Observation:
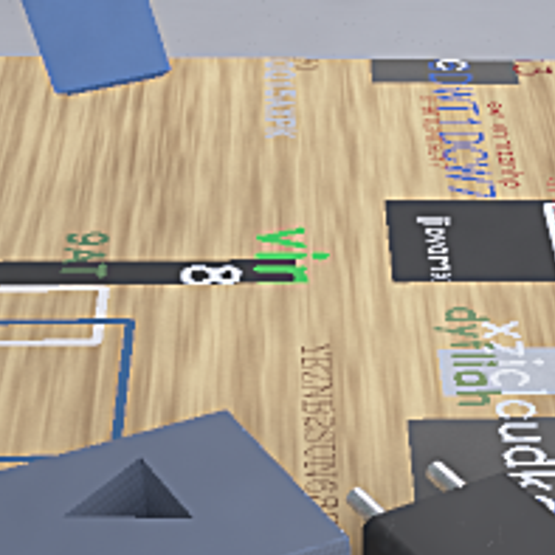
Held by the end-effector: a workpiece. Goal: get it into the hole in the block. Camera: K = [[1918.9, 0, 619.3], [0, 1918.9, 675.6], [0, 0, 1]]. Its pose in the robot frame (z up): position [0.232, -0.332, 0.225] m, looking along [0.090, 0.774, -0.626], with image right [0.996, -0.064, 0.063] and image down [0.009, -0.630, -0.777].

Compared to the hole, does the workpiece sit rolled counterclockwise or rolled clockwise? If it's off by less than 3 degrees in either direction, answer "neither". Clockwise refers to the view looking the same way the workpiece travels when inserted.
neither
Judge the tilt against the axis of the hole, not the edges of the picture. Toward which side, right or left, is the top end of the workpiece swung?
left
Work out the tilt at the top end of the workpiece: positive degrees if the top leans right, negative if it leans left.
-13°
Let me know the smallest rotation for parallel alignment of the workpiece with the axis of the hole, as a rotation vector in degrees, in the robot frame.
[2, 13, 0]
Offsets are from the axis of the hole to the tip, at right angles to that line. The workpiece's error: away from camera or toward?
Away from the camera.
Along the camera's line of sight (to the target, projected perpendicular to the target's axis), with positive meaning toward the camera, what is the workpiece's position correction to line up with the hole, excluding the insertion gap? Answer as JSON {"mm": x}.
{"mm": 2.7}
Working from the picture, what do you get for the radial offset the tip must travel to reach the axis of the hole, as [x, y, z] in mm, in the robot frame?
[-4.7, -3.6, 0.0]
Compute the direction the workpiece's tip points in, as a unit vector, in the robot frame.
[0.23, -0.04, -0.97]
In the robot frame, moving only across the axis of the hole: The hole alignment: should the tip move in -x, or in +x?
-x
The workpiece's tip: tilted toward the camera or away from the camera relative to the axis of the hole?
toward
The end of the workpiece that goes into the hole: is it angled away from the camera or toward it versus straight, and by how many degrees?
Toward the camera, 5°
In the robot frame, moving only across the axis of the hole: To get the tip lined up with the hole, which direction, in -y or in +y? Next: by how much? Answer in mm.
-y, 3.6 mm
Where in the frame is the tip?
(119, 76)
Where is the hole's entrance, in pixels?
(132, 496)
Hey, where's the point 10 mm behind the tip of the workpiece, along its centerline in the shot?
(97, 11)
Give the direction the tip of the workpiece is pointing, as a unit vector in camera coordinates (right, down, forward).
[0.17, 0.78, 0.60]
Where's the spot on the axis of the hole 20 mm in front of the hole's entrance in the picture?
(120, 397)
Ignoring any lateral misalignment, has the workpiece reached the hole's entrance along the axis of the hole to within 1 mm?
no
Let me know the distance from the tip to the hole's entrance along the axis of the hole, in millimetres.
74.5 mm
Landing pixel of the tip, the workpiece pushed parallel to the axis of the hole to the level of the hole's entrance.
(161, 485)
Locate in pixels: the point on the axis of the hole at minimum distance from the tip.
(85, 84)
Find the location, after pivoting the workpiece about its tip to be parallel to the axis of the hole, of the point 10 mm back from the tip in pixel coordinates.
(113, 11)
